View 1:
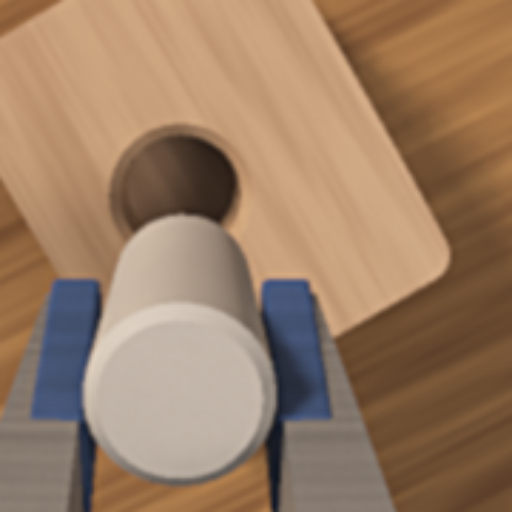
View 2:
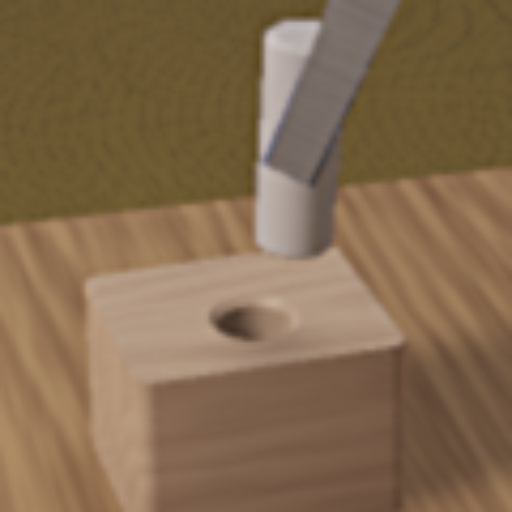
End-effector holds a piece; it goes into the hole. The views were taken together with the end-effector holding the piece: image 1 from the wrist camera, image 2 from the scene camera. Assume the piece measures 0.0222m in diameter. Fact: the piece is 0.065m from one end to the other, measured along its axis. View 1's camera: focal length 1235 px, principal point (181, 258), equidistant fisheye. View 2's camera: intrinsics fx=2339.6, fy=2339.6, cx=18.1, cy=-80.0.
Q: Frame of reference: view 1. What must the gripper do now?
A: Swing the piece's back end 4° toward the top of the picture, pivoting on its tip. Shift the piece 1 mm to the left and 12 mm toward the top of the picture. Then guide it straight in.
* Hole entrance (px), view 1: (180, 195)
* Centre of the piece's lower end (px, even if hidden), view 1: (183, 280)
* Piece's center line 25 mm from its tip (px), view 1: (182, 316)
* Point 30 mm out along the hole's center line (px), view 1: (179, 210)
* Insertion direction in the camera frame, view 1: [0.00, -0.13, 0.99]
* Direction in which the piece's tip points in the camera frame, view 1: [0.01, -0.19, 0.98]
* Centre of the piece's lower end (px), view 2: (294, 244)
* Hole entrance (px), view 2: (254, 318)
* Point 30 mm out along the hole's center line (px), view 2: (252, 224)
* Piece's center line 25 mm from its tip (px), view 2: (298, 164)
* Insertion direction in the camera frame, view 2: [0.05, 0.95, 0.32]
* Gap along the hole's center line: 25 mm
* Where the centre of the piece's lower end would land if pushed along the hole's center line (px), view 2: (295, 321)
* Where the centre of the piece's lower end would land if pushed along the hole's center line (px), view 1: (183, 260)
